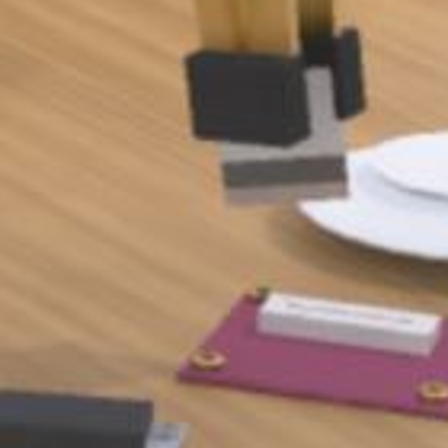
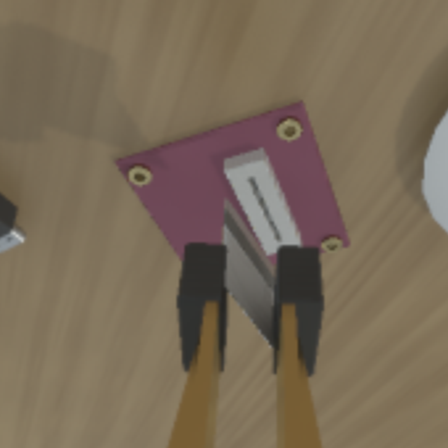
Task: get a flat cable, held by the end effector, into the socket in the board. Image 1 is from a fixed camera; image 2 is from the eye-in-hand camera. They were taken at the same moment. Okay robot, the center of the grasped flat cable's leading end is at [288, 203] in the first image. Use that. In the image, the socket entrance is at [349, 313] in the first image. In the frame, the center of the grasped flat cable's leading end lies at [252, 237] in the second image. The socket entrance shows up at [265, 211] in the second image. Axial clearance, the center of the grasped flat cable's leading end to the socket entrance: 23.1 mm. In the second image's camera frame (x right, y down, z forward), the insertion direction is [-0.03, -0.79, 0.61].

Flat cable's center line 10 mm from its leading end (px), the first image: [283, 158]
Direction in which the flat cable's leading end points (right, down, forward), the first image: [0.09, 0.88, 0.47]
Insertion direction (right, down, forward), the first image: [-0.06, 0.87, 0.49]
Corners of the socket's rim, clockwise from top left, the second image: [247, 179], [253, 177], [282, 241], [277, 242]
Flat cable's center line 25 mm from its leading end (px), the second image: [250, 306]
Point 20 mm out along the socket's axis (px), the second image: [269, 262]
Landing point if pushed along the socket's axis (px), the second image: [249, 176]
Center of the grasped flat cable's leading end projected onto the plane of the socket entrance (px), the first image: [283, 304]

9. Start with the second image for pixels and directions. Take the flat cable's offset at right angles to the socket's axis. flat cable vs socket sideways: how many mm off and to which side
4.2 mm, left

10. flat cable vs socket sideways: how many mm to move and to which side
4.2 mm, right

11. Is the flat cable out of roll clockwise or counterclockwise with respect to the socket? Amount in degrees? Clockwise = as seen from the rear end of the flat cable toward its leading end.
Counterclockwise, 9 degrees

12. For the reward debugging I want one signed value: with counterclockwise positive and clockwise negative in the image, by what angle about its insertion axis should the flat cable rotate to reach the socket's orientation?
-9°

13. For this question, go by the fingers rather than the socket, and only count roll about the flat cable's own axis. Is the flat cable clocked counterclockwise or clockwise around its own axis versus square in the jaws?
Counterclockwise

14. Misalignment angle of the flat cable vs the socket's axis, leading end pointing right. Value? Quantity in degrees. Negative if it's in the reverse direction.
+3

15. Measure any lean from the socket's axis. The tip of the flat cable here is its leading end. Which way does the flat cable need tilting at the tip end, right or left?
Left

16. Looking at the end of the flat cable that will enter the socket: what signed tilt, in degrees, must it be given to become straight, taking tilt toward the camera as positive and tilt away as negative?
8°

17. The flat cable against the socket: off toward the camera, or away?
toward the camera

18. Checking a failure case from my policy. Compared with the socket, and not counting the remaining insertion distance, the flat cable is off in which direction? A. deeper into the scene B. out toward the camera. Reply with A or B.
B
